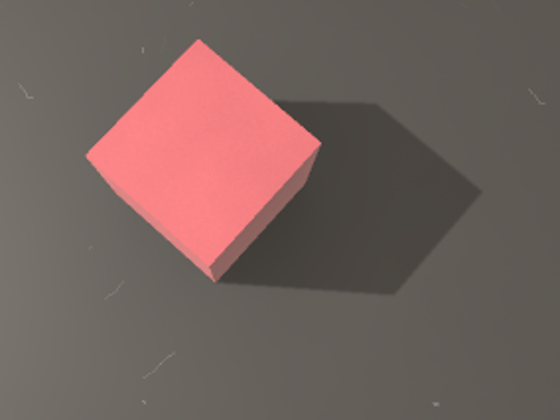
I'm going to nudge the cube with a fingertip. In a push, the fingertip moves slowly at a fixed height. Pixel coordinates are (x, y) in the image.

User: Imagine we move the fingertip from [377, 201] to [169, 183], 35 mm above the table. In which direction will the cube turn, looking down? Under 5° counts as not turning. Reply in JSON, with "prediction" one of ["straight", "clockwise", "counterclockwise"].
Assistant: {"prediction": "clockwise"}
